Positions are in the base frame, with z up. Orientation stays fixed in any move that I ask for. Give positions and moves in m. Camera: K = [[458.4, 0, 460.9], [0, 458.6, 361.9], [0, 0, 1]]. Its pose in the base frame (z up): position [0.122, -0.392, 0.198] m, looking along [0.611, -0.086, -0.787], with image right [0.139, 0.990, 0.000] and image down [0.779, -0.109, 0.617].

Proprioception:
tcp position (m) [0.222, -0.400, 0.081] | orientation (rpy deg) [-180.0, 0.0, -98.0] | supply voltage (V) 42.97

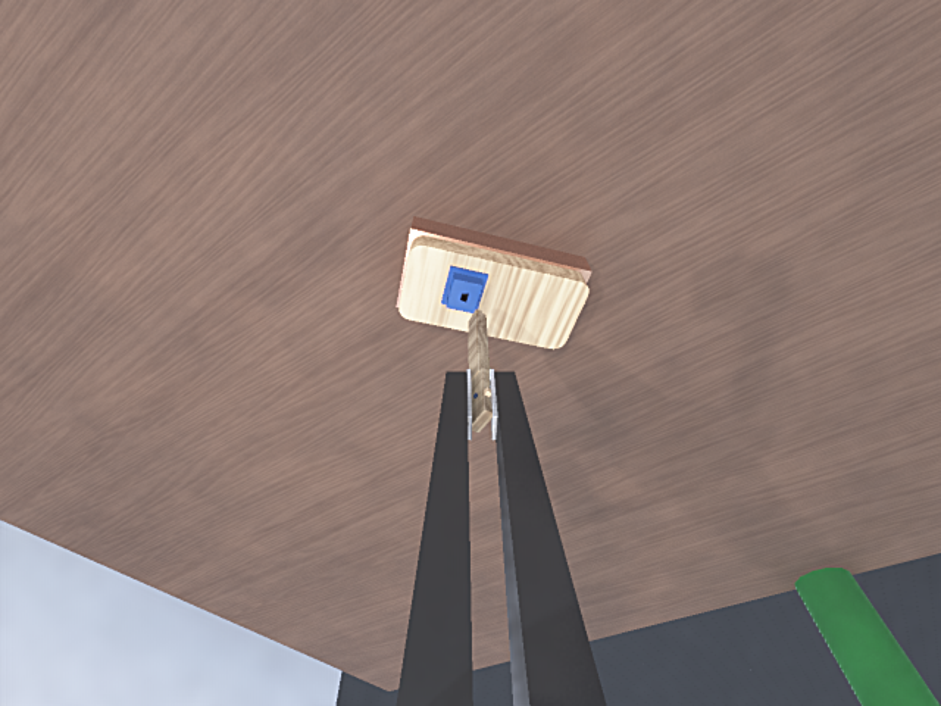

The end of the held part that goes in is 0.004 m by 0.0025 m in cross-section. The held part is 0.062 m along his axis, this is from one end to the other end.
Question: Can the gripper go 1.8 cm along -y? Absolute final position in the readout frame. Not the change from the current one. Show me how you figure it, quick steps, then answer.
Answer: Now at [0.222, -0.400, 0.081]
Move by [0.000, -0.018, 0.000]
x: 0.222 + 0.000 = 0.222
y: -0.400 - 0.018 = -0.418
z: 0.081 + 0.000 = 0.081
Answer: [0.222, -0.418, 0.081]
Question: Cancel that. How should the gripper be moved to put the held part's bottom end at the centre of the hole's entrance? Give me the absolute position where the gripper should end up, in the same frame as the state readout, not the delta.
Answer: [0.218, -0.404, 0.075]
